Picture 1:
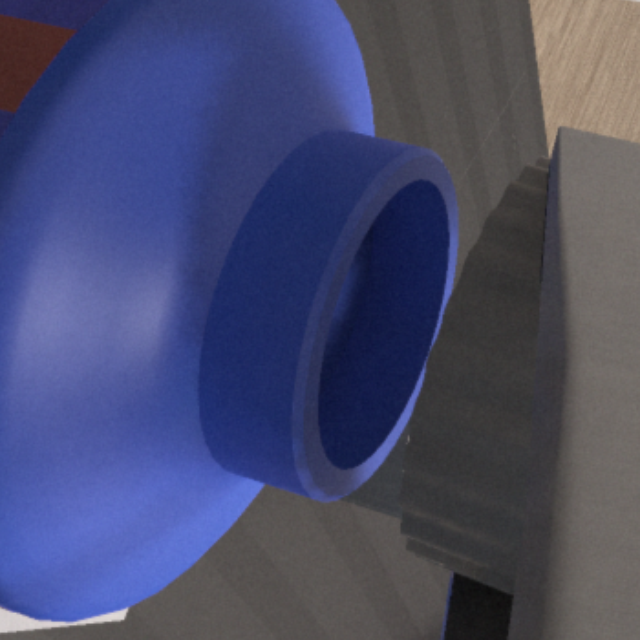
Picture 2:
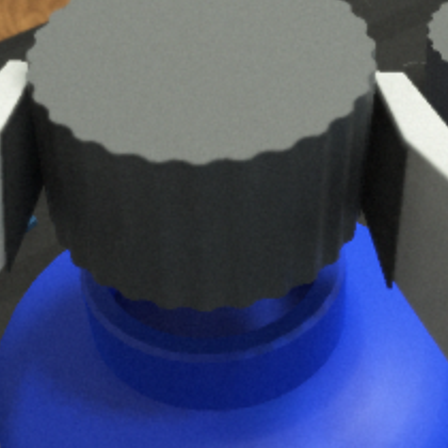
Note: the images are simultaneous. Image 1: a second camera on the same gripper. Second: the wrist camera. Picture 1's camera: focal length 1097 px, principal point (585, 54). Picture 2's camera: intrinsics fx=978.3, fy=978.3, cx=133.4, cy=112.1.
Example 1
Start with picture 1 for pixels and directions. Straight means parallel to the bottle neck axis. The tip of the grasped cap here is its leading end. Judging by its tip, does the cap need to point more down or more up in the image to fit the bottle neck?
down
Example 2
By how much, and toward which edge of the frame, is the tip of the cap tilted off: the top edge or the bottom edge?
3.5° toward the top edge
